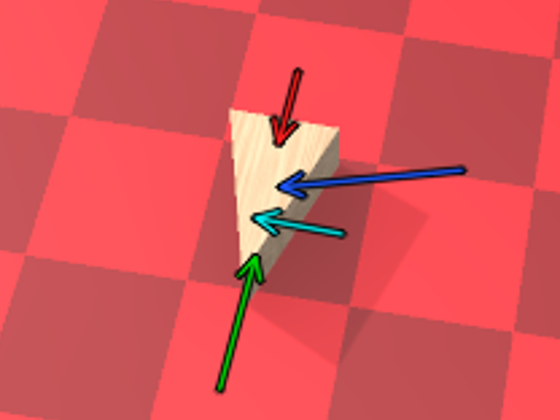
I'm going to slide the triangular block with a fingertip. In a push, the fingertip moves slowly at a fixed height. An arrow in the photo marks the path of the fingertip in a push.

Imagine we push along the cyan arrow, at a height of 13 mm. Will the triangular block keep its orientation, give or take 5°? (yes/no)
no

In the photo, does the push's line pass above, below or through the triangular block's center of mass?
Below it

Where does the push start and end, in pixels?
From [342, 233] to [256, 218]
